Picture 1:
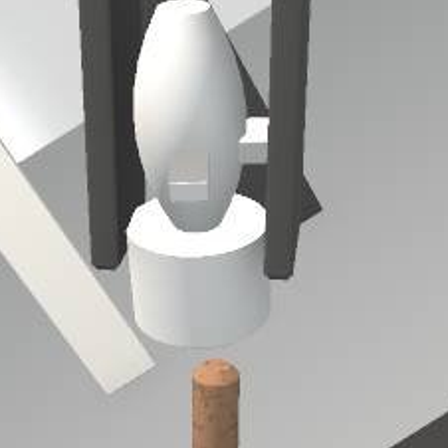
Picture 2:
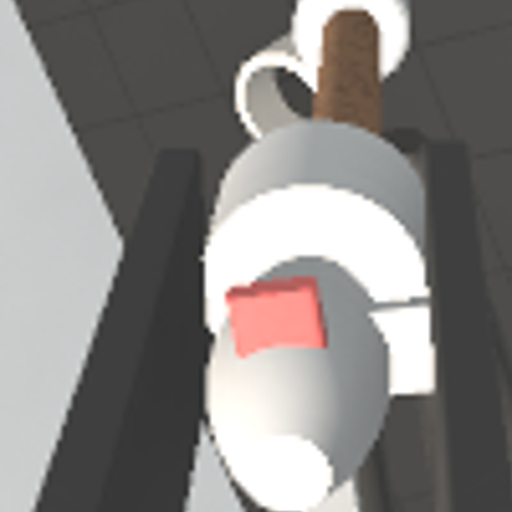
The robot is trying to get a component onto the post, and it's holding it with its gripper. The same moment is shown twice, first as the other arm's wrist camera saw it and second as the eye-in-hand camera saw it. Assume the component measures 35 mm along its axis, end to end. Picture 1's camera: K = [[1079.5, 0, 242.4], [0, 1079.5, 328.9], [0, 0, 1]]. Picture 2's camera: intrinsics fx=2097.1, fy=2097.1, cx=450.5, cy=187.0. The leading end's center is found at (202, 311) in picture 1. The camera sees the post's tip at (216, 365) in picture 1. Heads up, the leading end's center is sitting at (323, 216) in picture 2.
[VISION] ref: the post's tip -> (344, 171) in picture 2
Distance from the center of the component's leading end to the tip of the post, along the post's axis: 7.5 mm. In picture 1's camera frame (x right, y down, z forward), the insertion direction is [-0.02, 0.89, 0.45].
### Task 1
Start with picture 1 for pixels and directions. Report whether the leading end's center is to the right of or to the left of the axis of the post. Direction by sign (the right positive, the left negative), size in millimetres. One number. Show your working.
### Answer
Leading end at (202, 311), post at (216, 365)
Gap along the axis ≈ 7.5 mm
Pushed straight on, it lands at (202, 369)
Its miss has a component of 13.3 px to the left
Scale that way ≈ 8.42 px/mm
Offset = 13.3 / 8.42 = 1.6 mm
Answer: -1.6
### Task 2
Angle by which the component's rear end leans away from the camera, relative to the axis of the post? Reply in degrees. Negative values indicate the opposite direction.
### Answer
-6
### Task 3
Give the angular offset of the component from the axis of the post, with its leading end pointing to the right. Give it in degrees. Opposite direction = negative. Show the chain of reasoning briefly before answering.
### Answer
Leading end at (202, 311)
30 mm back along its center line: (186, 58)
If it were straight, that would be at (203, 49)
The difference has a component of 16.5 px to the left
At about 9.86 px/mm, that's 16.5 / 9.86 = 1.7 mm
Its rear end leans asin(1.7 / 30) = 3° that way, so its leading end points to the right
Answer: 3
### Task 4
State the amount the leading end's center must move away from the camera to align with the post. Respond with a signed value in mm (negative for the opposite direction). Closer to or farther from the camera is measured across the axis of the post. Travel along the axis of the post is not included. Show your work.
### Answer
Picture 1: leading end at (202, 311), post at (216, 365)
Picture 2: leading end at (323, 216), post at (344, 171)
Let g be the gap along the axis, d the offset away from picture 1's camera, and s the offset to the right in picture 1
s ≈ -1.6 mm
In picture 1 it looks 6.2 mm out along the axis: 0.88 g + 0.48 d = 6.2
In picture 2 it looks 3.4 mm out along the axis: 0.3 g - 0.93 d - 0.2 s = 3.4
Solving: g = 7.5 mm, d = -0.9 mm
Answer: 0.9
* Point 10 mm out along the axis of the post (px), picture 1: (216, 289)
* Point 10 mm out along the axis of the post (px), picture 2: (341, 213)
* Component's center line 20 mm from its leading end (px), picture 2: (304, 348)
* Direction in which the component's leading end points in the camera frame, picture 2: [0.01, -0.42, 0.91]
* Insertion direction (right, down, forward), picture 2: [-0.03, -0.31, 0.95]
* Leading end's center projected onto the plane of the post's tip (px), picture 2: (325, 185)
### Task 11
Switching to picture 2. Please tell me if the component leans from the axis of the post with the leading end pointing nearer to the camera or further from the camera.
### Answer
Nearer
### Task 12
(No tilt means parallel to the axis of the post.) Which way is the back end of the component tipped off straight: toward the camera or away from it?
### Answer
The back end is tipped away from the camera.
